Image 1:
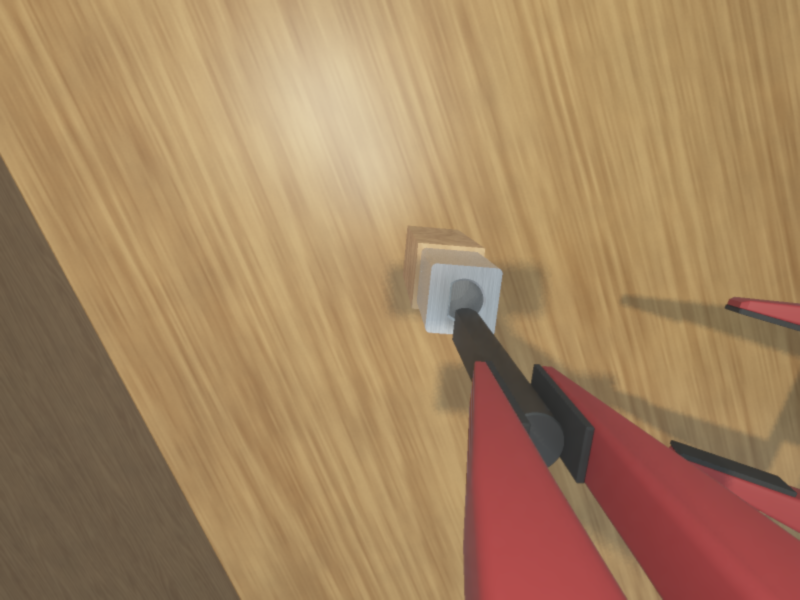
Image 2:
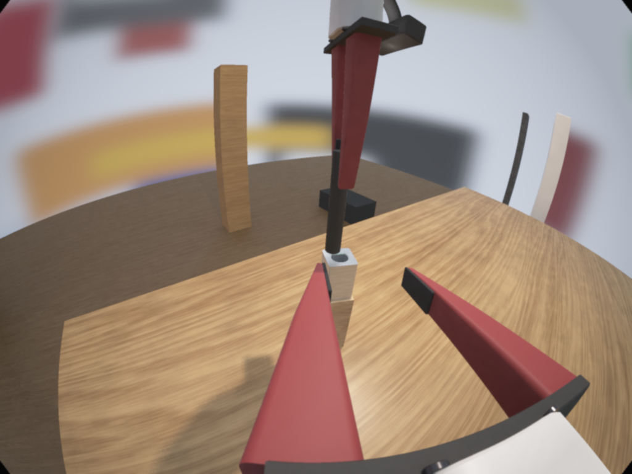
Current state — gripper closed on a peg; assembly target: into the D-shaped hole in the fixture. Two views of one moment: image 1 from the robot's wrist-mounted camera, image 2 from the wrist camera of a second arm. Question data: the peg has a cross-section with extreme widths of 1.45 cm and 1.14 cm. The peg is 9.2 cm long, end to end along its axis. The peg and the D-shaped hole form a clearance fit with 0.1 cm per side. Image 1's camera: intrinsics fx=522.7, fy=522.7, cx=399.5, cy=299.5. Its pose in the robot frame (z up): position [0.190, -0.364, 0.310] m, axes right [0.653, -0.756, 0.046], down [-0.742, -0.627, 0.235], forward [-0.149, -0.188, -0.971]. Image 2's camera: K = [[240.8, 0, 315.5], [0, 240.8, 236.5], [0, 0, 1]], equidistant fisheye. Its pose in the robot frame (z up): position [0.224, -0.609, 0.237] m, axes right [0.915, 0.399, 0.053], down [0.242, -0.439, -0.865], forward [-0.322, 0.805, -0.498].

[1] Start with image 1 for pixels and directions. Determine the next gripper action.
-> Move the peg 1 mm right and 8 mm up in the image. Then slide it straight in.
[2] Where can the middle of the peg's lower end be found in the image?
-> [464, 325]
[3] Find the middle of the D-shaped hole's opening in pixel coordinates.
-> [463, 300]
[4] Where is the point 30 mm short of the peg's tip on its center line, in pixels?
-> [478, 350]
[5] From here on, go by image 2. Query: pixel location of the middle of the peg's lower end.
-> [332, 250]
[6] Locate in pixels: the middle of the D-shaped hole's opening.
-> [339, 256]
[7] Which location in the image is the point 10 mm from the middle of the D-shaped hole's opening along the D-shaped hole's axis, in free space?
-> [340, 248]
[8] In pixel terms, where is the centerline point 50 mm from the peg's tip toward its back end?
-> [337, 199]
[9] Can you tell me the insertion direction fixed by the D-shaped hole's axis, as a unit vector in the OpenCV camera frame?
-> [-0.05, 0.87, 0.50]
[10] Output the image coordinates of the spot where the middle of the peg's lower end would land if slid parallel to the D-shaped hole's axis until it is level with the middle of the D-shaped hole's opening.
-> [331, 257]
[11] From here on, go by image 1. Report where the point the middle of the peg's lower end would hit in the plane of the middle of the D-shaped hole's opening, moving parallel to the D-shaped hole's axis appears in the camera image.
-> [460, 319]
